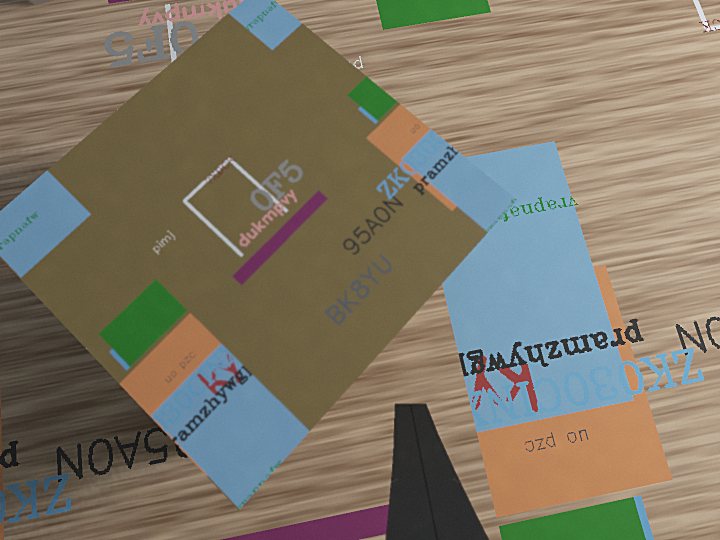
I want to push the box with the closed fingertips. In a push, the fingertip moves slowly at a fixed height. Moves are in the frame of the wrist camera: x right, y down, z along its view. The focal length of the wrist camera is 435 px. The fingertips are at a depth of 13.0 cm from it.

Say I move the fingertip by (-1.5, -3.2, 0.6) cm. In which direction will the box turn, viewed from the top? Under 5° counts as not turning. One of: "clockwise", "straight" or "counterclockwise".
counterclockwise

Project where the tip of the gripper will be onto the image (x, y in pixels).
(358, 308)

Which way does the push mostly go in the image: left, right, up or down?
up

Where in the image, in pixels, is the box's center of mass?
(281, 258)
